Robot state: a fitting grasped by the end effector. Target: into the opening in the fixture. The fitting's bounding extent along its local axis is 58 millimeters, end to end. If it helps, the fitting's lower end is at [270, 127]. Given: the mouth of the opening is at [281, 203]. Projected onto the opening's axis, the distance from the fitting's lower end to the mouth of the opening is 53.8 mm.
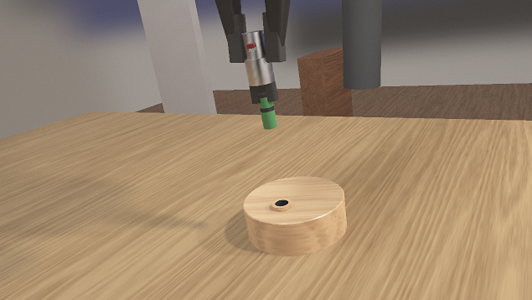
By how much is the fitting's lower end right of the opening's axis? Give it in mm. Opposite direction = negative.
0.1
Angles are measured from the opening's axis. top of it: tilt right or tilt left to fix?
right
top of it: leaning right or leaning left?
left
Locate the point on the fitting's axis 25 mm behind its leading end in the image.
[263, 88]
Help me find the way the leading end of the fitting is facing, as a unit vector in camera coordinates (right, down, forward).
[0.17, 0.92, 0.36]
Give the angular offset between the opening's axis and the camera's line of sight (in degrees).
63
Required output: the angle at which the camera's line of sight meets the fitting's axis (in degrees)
73
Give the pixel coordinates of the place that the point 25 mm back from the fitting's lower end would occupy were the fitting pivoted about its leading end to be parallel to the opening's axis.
[264, 88]
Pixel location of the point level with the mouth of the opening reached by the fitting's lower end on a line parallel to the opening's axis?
[281, 203]
